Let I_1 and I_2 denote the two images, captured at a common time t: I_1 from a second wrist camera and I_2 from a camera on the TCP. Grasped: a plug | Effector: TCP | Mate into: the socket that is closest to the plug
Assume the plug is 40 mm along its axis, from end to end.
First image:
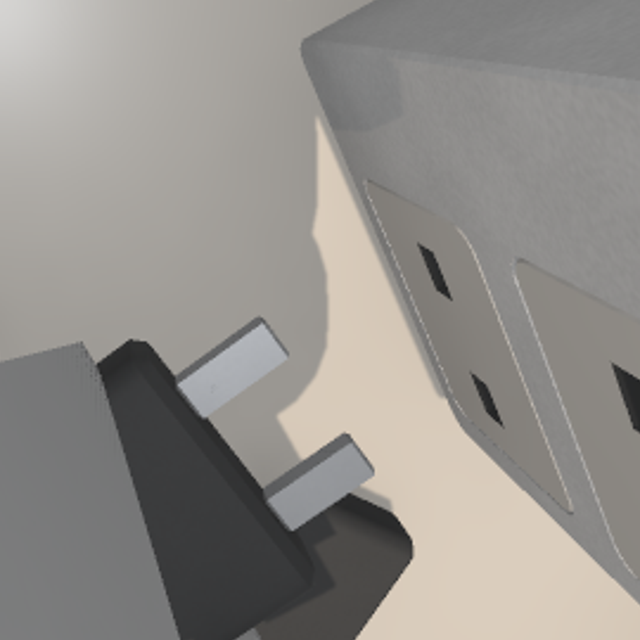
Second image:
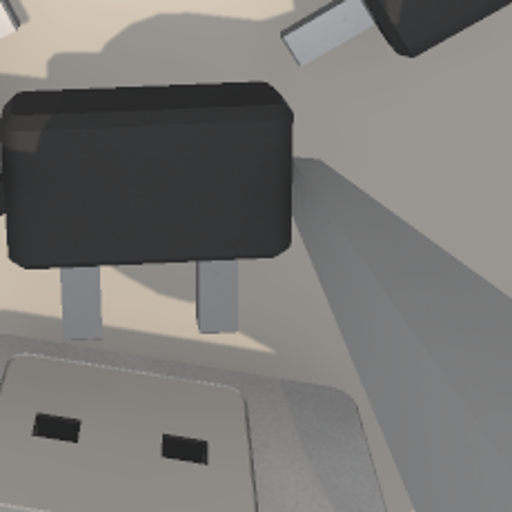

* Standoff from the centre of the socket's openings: 21.2 mm
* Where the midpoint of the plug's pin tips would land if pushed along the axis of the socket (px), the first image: x=456, y=324
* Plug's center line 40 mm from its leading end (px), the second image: x=144, y=100
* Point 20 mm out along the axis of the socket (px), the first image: x=333, y=402
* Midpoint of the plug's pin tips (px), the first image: x=319, y=394
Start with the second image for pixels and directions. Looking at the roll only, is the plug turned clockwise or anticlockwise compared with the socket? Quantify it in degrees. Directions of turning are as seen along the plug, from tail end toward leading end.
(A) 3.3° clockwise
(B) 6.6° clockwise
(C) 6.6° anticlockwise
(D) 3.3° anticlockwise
C
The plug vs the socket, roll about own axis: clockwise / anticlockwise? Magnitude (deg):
Anticlockwise, 6.6°
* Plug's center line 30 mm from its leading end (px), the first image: x=150, y=512
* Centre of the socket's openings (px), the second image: x=120, y=438
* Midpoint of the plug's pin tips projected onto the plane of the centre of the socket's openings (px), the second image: x=132, y=439
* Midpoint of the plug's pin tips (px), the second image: x=150, y=331
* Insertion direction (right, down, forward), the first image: [0.88, -0.46, -0.08]
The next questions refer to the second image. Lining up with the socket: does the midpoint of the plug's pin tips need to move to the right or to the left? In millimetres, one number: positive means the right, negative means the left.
-2.1
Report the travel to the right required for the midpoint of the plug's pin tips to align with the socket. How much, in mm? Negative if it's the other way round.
-2.1
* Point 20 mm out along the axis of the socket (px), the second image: x=136, y=336
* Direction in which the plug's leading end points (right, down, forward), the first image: [0.80, -0.59, -0.14]
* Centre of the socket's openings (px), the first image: x=461, y=337
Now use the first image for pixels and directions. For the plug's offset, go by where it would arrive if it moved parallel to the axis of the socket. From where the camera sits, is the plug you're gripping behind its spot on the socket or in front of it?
In front
